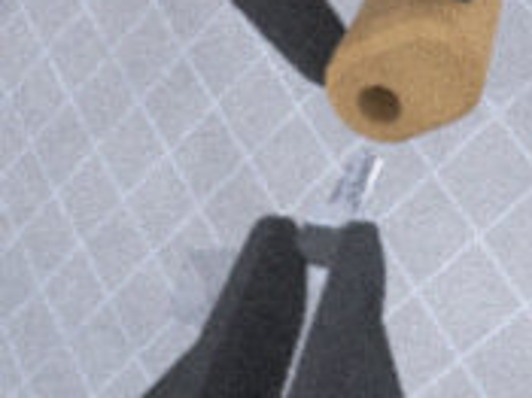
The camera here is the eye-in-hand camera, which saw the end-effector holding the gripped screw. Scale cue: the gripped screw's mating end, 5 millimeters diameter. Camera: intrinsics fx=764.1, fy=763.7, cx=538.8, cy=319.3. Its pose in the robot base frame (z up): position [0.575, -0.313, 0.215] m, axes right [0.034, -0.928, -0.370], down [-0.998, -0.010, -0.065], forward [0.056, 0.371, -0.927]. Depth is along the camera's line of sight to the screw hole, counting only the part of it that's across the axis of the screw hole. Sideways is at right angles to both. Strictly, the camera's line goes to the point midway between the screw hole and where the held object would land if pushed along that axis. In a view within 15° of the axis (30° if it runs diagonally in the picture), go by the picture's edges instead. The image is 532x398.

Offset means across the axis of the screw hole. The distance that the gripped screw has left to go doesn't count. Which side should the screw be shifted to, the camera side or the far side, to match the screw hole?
The camera side, 9.4 mm.
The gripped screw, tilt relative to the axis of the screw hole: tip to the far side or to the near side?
far side
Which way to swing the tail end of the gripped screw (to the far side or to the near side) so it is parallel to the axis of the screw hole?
far side
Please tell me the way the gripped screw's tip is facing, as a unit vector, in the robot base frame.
[0.66, 0.25, -0.70]
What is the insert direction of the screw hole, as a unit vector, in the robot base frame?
[0.75, 0.22, -0.63]
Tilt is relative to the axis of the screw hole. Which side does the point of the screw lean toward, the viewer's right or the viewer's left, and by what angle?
The viewer's right, 3°
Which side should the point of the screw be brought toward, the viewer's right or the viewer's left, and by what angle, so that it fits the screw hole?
The viewer's left, 3°
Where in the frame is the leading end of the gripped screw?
(367, 163)
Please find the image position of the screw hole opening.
(379, 105)
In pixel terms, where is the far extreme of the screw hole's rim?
(372, 123)
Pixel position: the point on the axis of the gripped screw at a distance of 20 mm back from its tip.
(333, 232)
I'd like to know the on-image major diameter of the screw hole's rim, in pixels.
47 px
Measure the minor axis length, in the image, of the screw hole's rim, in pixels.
38 px
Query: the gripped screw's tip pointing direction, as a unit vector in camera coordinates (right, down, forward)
[0.05, -0.62, 0.78]
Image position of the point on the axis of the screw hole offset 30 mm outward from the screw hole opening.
(327, 236)
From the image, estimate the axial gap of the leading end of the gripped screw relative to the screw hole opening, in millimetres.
1.3 mm
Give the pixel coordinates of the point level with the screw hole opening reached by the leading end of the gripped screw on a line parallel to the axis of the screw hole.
(369, 158)
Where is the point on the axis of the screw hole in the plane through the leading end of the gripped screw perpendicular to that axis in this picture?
(377, 110)
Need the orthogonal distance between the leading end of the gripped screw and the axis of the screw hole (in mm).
9.5 mm
